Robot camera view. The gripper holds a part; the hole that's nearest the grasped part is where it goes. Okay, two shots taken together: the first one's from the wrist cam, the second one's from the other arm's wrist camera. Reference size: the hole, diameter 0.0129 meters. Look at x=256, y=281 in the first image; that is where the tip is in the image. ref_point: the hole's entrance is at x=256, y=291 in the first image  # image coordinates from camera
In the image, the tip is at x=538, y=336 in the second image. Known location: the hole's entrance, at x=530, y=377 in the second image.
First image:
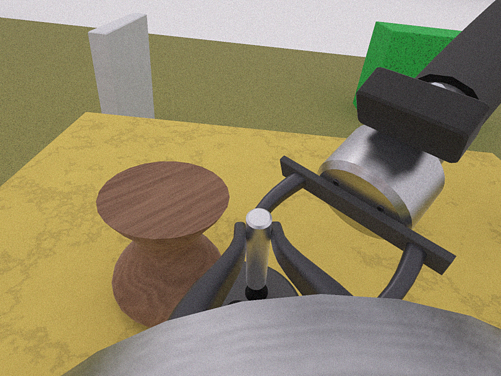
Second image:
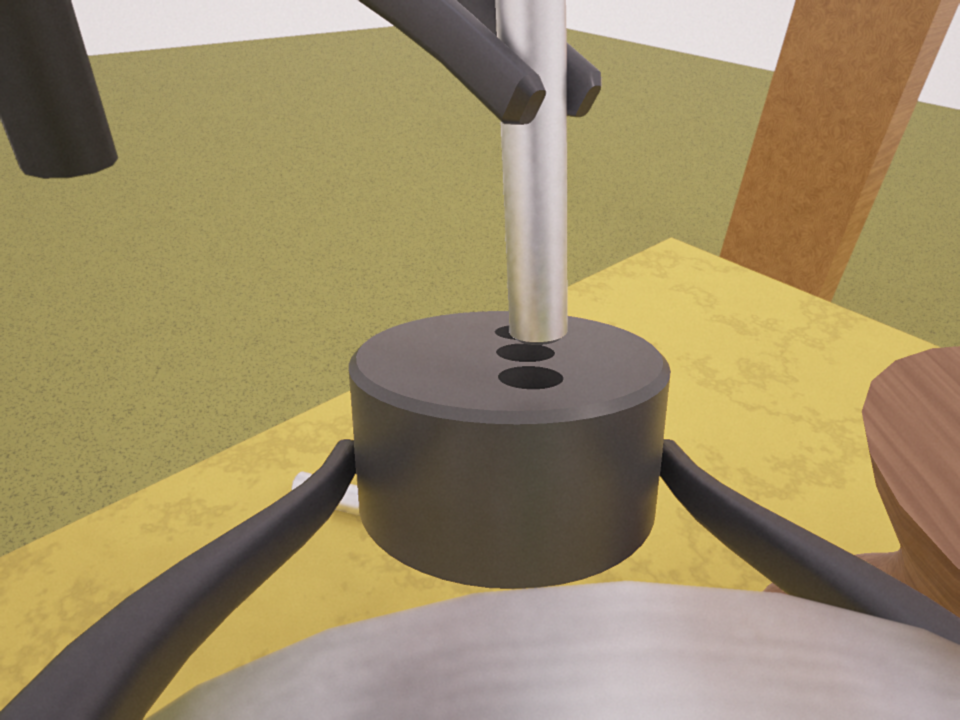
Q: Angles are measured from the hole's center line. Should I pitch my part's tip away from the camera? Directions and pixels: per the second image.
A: No.
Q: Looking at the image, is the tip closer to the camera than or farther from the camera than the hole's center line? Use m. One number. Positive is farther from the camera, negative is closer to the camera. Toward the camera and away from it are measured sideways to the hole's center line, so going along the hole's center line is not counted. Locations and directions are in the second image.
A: -0.0016
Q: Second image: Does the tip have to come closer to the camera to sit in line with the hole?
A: no
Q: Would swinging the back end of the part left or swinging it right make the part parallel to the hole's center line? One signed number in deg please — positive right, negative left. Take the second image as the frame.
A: 3.0
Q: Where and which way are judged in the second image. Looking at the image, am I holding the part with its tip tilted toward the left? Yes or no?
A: No
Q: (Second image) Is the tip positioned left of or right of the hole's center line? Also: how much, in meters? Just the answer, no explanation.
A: 0.0013 m right
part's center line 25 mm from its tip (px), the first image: x=257, y=257
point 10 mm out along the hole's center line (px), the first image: x=255, y=283
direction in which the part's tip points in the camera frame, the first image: [-0.01, 0.67, 0.75]
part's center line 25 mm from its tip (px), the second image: x=535, y=202
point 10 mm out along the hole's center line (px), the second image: x=532, y=328
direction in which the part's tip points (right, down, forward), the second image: [0.06, 0.91, 0.40]
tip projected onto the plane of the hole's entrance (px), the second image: x=537, y=380
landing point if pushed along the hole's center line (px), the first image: x=257, y=288
